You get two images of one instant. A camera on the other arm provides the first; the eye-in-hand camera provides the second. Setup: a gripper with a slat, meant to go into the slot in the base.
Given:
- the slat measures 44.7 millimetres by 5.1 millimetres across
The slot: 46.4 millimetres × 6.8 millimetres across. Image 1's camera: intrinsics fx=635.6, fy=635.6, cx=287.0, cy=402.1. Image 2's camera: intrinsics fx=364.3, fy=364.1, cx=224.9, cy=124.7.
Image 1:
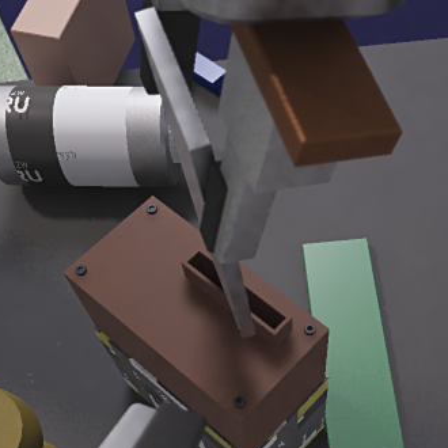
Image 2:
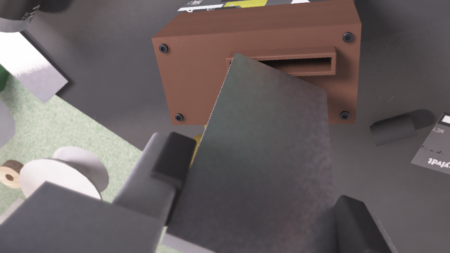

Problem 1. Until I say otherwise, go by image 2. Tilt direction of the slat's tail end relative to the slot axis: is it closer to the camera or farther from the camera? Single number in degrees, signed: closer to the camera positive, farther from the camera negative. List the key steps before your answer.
Leading end at [279, 75]
50 mm back along its center line: [269, 143]
If it were straight, that would be at [267, 135]
The difference has a component of 7.1 px farther from the camera
At about 2.38 px/mm, that's 7.1 / 2.38 = 3.0 mm
Its tail end leans asin(3.0 / 50) = 3° that way, so its leading end points closer to the camera
Answer: -3
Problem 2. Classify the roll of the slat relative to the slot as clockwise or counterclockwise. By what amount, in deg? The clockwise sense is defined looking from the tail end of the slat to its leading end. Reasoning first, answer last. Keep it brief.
Across its leading end, its midline runs from [233, 56] to [323, 94]
Matched to the slot, that would run from [231, 77] to [330, 73]
So it's rolled about 28° clockwise
Answer: Clockwise, 28 deg
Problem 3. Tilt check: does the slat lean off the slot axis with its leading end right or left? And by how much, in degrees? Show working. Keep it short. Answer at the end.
Leading end at [279, 75]
50 mm back along its center line: [269, 143]
If it were straight, that would be at [267, 135]
The difference has a component of 3.1 px right
At about 2.92 px/mm, that's 3.1 / 2.92 = 1.1 mm
Its tail end leans asin(1.1 / 50) = 1° that way, so its leading end points left
Answer: Left, 1 deg
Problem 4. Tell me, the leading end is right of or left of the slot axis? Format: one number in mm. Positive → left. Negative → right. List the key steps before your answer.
Leading end at [279, 75], slot at [279, 66]
Gap along the axis ≈ 4.4 mm
Pushed straight in, it lands at [279, 71]
Its miss has a component of 1.0 px right
Scale that way ≈ 2.17 px/mm
Offset = 1.0 / 2.17 = 0.5 mm
Answer: -0.5
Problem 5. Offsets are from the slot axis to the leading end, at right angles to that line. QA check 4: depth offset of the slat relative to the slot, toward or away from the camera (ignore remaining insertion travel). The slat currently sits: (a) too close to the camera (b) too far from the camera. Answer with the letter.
b
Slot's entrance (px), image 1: [235, 289]
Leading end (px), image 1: [230, 287]
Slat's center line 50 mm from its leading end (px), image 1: [207, 206]
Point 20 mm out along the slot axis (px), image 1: [230, 259]
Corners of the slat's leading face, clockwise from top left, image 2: [235, 51], [326, 89], [320, 98], [231, 61]
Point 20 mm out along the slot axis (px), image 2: [275, 85]
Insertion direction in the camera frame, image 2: [0.20, -0.53, 0.83]
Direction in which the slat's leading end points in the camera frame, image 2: [0.19, -0.58, 0.79]
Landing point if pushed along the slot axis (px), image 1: [231, 293]
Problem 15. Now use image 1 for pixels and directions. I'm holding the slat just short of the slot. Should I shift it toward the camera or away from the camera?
I should shift it away from the camera.
